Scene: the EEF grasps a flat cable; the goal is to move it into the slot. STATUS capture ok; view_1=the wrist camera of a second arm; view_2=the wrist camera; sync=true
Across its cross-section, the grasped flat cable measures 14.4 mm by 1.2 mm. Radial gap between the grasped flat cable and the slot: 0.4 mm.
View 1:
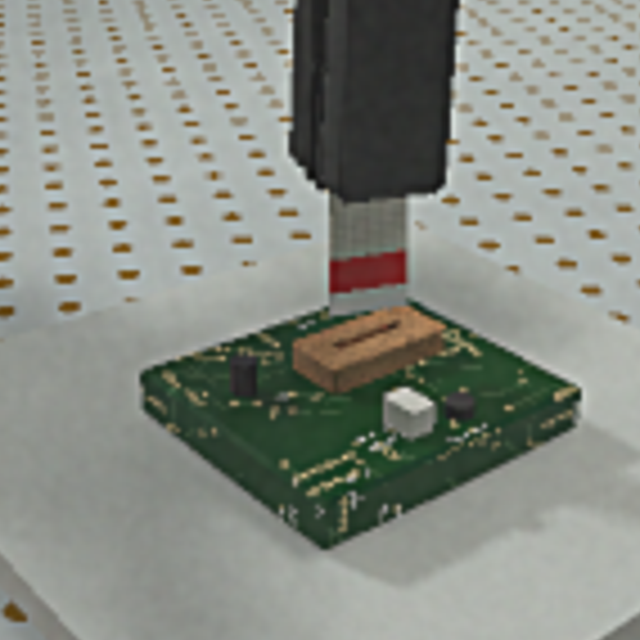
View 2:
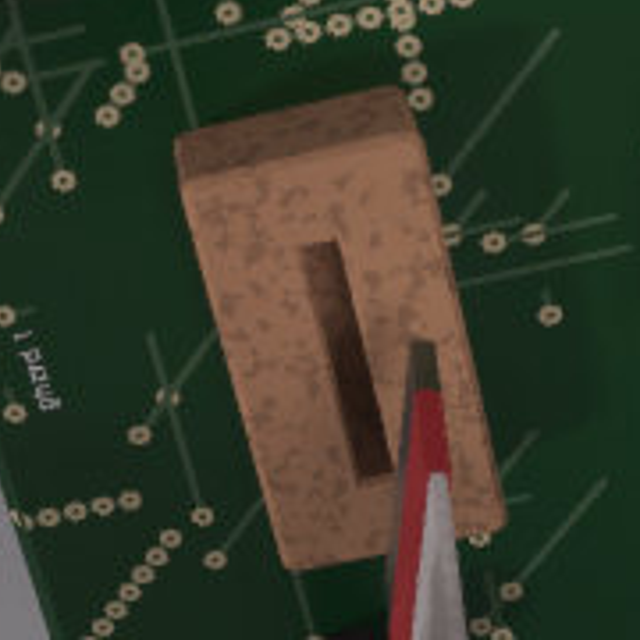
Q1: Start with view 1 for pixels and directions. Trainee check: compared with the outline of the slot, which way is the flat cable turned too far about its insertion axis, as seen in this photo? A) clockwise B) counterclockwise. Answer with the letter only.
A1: A
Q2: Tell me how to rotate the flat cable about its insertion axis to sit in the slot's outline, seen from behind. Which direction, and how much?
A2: Counterclockwise, 16 degrees
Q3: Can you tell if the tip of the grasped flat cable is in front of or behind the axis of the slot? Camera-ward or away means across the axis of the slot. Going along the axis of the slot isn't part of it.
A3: in front
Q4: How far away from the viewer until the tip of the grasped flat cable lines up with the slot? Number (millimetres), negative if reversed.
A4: 2.4
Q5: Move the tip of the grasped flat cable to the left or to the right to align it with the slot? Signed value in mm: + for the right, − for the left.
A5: 0.3
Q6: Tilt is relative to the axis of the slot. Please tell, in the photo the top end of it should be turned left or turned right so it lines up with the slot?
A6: right
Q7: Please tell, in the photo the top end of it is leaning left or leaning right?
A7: left
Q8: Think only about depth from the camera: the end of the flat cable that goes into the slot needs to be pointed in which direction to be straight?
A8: Away from the camera
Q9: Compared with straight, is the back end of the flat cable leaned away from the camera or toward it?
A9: Away from the camera
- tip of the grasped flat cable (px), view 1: (369,310)
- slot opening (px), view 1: (369,333)
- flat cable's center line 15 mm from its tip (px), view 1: (368,226)
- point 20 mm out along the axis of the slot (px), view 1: (374,229)
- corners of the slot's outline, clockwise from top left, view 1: (333,344), (398,319), (405,323), (340,348)
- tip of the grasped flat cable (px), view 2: (409,462)
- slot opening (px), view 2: (350,365)
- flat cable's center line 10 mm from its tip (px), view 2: (423,605)
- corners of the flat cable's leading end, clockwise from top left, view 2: (410,338), (434,340), (407,581), (384,579)
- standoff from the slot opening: 5.9 mm
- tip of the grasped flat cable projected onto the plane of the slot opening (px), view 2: (387,387)
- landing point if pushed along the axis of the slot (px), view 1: (367,340)
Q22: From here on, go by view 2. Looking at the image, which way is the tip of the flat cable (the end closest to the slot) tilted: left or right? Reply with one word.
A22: right
